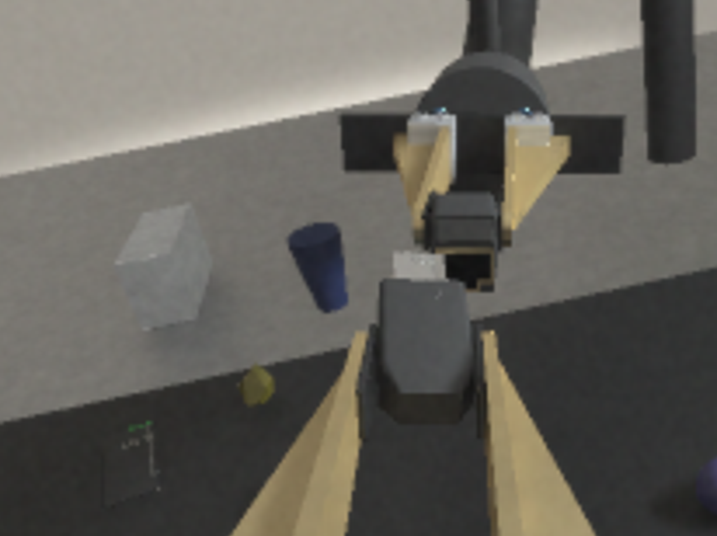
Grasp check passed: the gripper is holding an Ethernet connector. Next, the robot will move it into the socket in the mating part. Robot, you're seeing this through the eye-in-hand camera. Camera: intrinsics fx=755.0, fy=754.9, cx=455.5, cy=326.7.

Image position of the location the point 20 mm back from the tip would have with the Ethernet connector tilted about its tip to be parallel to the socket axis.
(413, 298)

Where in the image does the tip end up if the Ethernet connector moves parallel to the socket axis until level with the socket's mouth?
(418, 260)

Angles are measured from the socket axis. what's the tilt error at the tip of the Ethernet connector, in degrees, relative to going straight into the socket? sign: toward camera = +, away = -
+11.8°

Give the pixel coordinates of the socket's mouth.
(465, 267)

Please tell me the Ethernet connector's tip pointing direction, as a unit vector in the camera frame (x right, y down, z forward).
[-0.08, -0.61, 0.79]

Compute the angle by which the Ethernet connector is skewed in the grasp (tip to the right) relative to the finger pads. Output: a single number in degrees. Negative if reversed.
-4.5

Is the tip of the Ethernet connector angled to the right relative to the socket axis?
No

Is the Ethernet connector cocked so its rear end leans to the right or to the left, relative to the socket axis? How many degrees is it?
5.1° right

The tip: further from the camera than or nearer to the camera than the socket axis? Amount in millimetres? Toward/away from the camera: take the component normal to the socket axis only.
1.1 mm nearer

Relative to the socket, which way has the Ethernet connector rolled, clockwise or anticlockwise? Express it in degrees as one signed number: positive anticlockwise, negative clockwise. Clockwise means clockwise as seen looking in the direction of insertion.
-5.5

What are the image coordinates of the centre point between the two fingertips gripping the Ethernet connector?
(426, 346)
